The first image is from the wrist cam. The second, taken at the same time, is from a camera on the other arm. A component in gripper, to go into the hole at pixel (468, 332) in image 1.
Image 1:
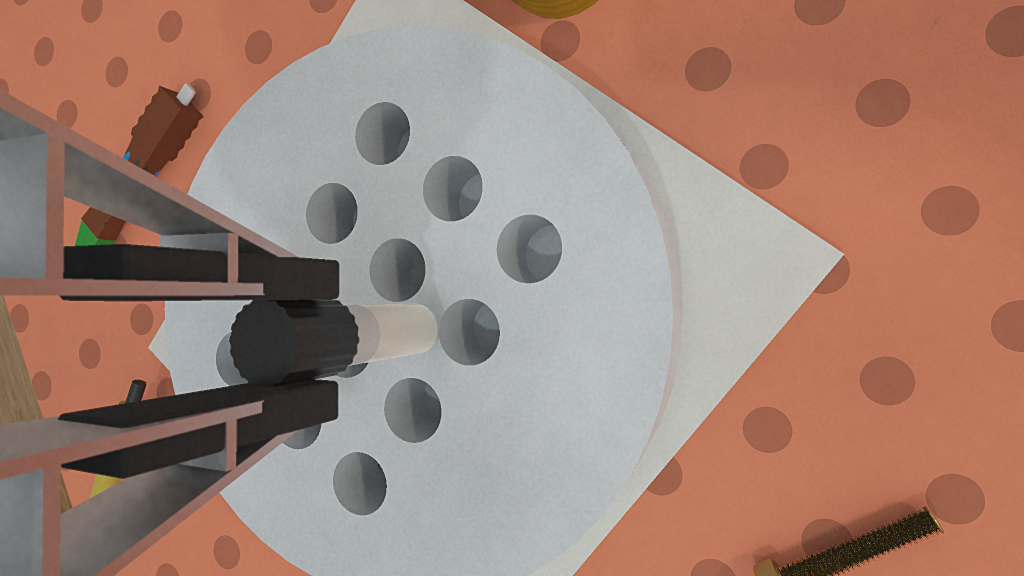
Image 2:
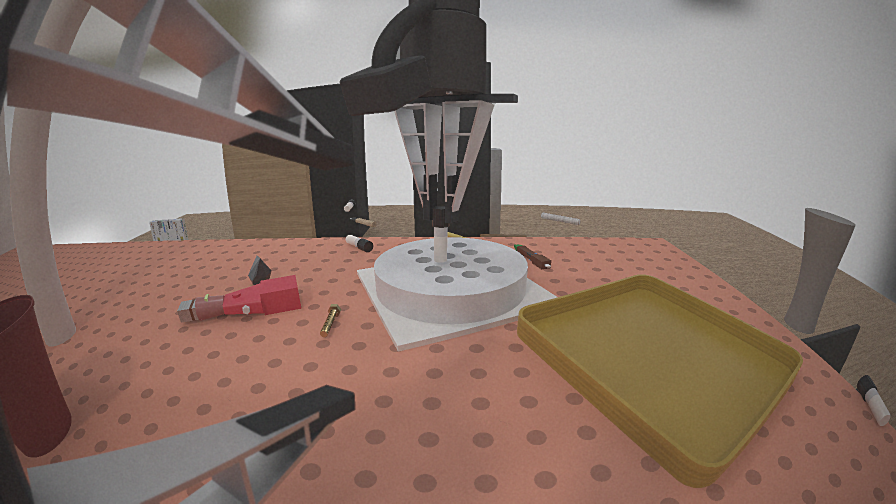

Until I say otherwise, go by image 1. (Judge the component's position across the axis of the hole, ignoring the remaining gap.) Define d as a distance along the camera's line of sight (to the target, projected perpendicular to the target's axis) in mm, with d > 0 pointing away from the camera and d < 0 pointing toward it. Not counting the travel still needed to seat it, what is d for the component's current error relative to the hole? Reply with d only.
10.3
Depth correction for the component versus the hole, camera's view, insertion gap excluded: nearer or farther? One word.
nearer
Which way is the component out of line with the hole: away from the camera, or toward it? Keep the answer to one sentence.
It is out of line away from the camera.
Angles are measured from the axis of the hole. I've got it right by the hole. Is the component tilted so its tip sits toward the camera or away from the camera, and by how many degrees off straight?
Tip toward the camera, 4°
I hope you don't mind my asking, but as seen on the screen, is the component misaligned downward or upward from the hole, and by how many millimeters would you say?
Upward, 2.0 mm
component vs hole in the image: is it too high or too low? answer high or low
high
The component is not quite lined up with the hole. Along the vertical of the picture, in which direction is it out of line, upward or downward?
Upward
